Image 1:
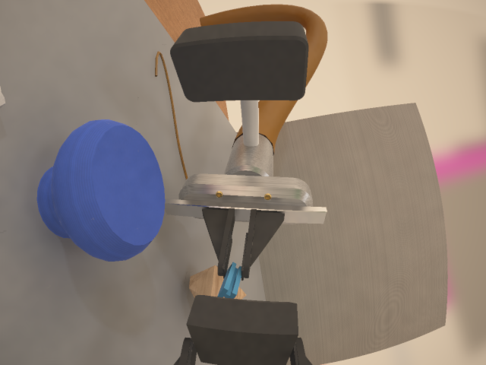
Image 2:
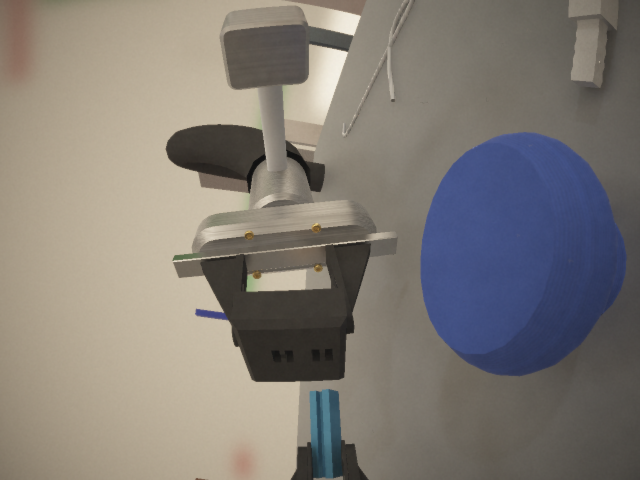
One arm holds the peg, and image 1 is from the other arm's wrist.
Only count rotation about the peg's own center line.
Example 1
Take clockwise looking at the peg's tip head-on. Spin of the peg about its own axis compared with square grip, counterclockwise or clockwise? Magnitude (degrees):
Clockwise, 29 degrees
